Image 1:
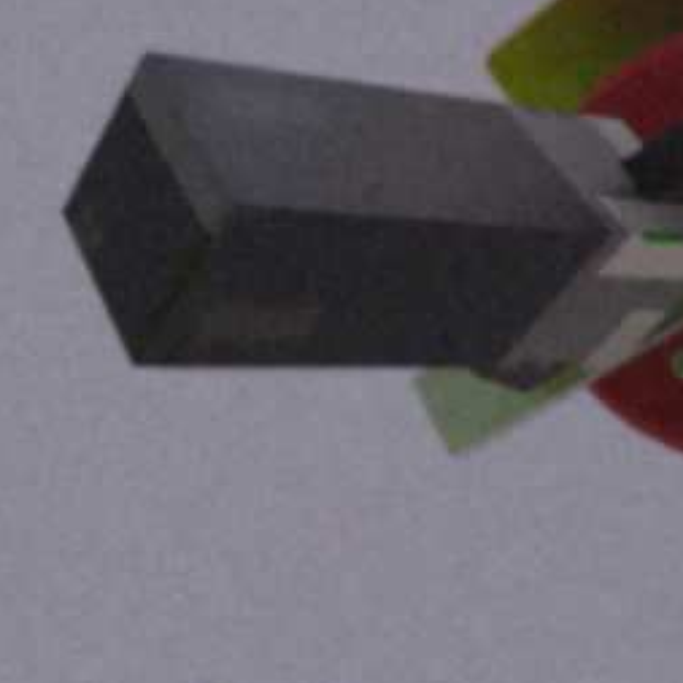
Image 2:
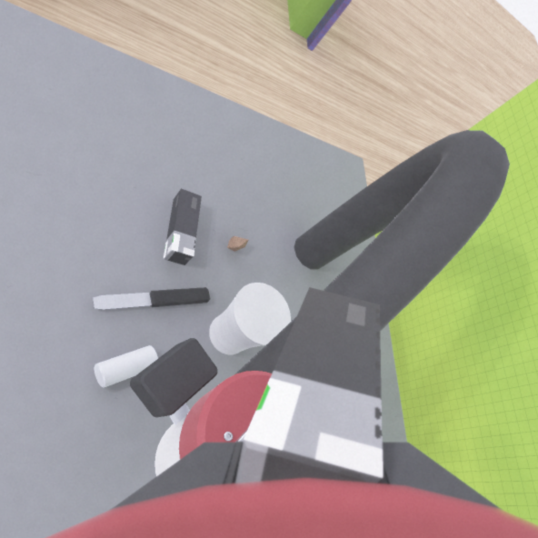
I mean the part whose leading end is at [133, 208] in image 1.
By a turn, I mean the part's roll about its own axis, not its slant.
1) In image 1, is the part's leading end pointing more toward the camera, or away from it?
Toward

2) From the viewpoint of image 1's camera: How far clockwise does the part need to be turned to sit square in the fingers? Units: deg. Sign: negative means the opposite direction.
+12

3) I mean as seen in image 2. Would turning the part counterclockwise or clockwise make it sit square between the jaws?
Counterclockwise

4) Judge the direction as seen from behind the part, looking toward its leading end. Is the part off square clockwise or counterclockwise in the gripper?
Clockwise
